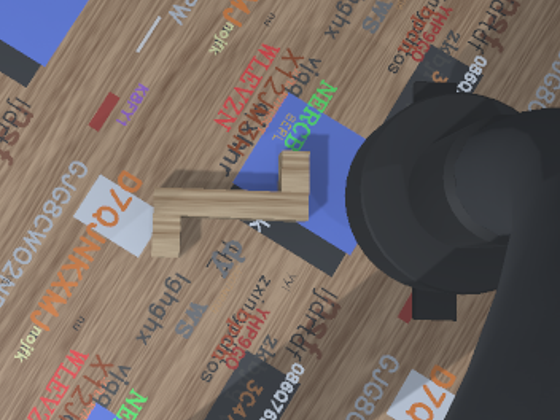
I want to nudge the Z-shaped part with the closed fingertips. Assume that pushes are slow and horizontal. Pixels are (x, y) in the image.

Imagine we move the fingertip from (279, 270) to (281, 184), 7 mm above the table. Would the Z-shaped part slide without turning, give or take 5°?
No.
